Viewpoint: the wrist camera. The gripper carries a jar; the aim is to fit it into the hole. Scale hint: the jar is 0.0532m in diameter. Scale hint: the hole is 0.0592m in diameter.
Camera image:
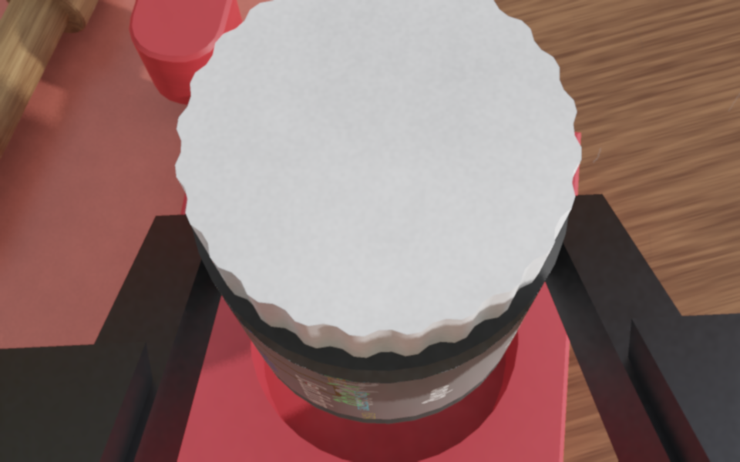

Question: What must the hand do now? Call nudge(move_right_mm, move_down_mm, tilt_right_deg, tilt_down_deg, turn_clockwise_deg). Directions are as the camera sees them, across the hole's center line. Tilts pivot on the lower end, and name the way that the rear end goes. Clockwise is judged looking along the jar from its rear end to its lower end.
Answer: nudge(0.2, 2.1, 0, 0, 0)
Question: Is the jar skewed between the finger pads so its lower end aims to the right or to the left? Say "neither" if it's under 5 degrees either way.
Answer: neither
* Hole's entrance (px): (383, 328)
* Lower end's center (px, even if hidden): (381, 287)
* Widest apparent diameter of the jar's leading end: 252 px
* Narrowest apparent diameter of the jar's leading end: 241 px
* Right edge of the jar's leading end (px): (508, 286)
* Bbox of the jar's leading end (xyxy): [256, 171, 508, 414]
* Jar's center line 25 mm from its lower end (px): (380, 245)
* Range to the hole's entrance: 19.8 cm
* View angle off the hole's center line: 14 degrees
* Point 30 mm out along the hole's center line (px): (382, 290)
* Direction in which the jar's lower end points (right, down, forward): [0.03, 0.34, 0.94]
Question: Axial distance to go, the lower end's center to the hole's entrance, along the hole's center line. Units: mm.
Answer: Hard to tell from nearly end-on: about 21 to 42 mm. A side view would help.
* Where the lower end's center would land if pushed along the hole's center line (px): (382, 318)
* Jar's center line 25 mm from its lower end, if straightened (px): (380, 245)
